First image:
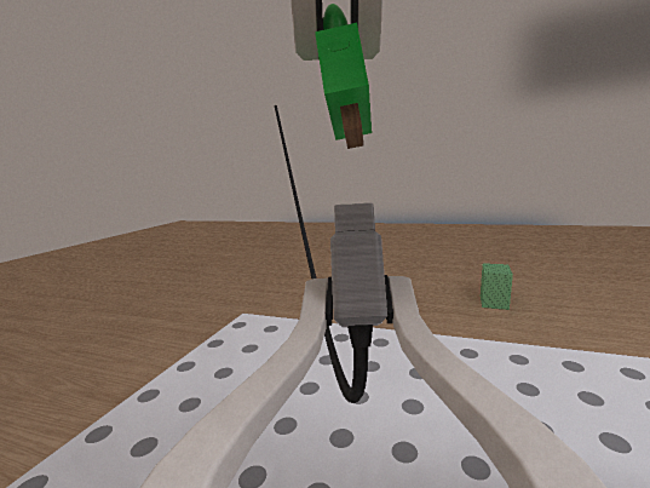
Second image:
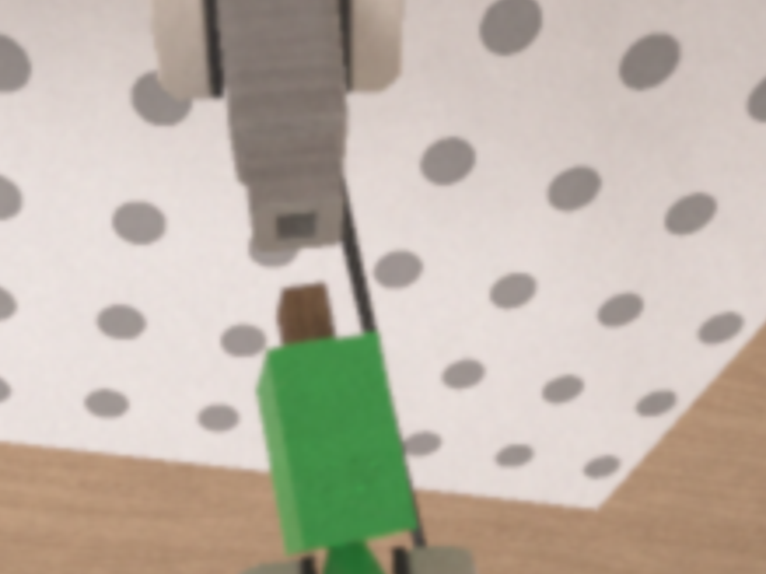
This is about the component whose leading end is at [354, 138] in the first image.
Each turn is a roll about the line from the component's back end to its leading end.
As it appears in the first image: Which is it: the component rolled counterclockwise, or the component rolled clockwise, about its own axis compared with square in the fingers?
counterclockwise
